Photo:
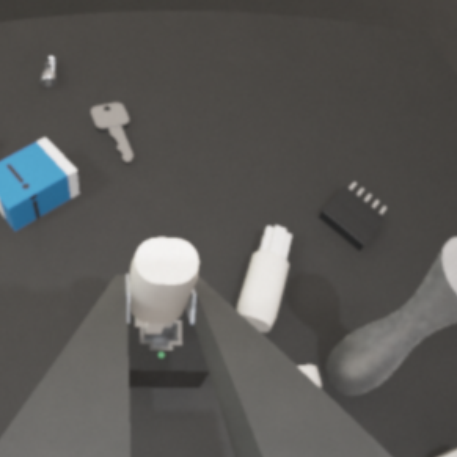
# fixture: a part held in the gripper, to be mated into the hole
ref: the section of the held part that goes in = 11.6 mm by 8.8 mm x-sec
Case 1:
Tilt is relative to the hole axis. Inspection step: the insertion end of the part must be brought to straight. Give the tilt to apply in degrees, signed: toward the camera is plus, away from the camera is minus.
7.1°

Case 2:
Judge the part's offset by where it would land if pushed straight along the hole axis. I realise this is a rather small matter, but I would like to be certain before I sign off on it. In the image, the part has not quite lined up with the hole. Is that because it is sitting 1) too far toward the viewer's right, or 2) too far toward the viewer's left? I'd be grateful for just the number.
2

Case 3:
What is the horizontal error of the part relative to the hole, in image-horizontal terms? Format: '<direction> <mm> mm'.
left 4 mm

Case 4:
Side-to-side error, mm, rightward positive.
-4 mm
